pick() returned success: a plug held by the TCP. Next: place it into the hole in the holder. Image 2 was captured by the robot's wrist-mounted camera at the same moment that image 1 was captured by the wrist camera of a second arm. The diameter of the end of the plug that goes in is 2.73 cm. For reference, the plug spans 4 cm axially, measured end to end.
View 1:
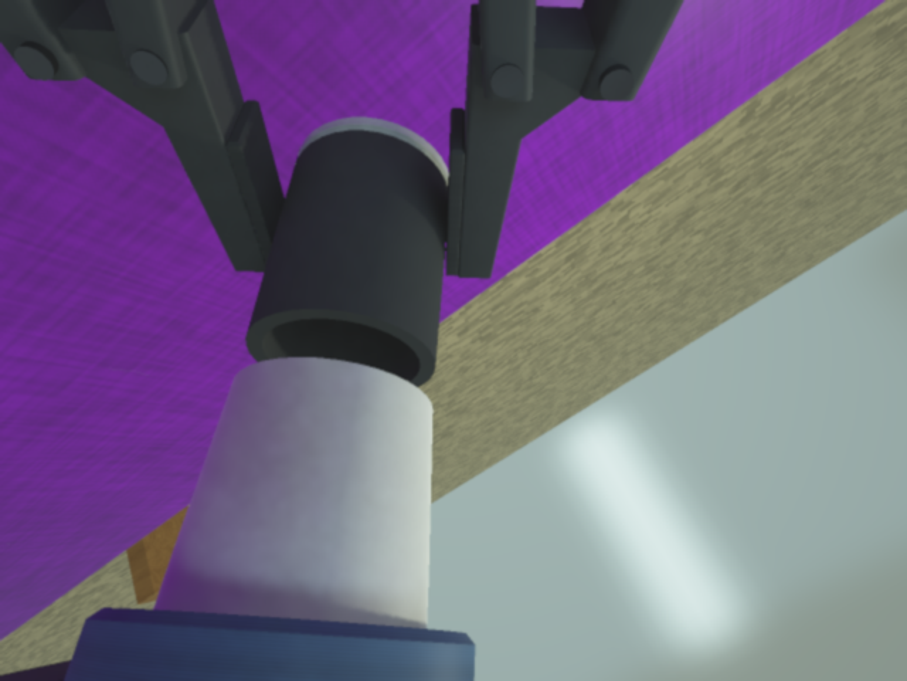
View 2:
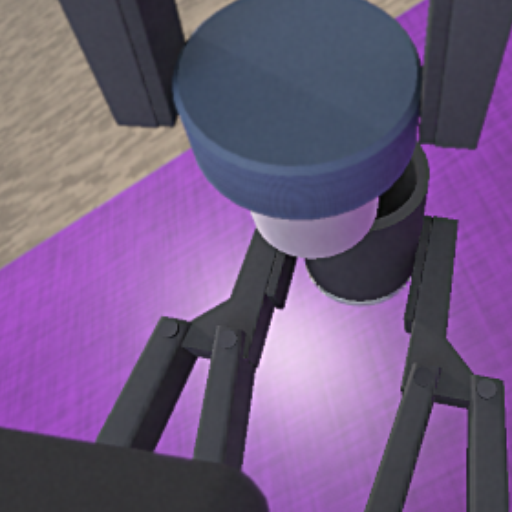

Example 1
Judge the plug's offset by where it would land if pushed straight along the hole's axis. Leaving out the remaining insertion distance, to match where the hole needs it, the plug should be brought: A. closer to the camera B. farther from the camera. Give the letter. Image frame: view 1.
B
